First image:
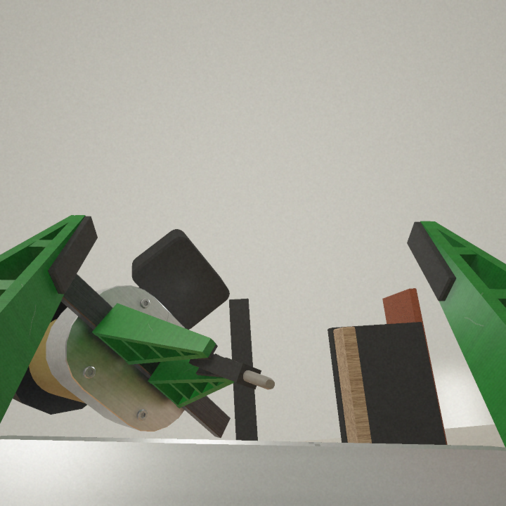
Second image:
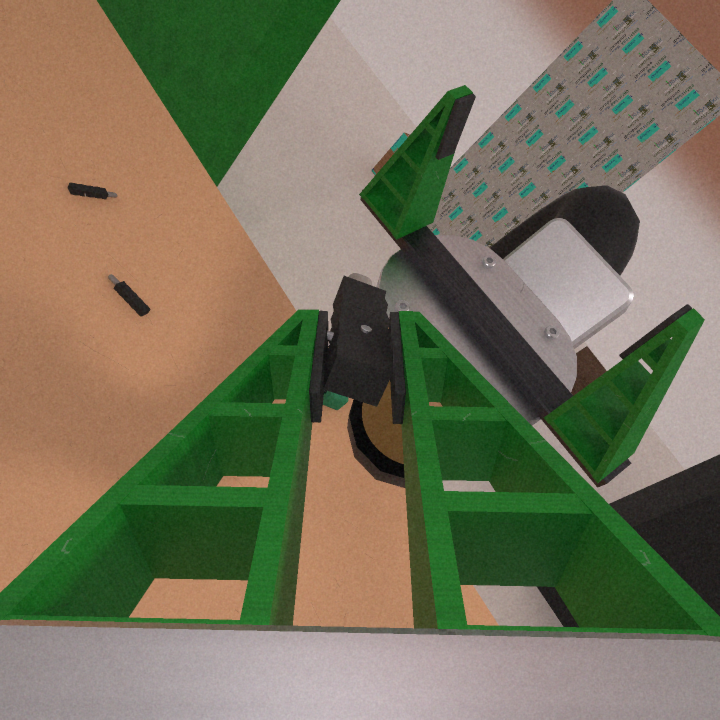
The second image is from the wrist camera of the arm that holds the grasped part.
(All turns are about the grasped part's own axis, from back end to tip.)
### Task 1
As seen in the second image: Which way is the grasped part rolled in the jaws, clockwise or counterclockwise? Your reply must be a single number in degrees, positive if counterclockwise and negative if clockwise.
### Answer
-20
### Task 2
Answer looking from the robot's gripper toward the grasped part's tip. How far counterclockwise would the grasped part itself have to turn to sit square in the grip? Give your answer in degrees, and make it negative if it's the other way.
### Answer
20
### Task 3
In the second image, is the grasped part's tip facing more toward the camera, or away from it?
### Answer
away
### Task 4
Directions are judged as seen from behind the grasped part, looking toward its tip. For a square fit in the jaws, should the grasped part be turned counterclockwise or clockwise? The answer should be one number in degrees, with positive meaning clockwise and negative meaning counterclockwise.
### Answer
-20
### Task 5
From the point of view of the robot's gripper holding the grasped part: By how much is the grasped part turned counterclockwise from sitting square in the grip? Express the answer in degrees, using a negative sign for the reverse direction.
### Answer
-20
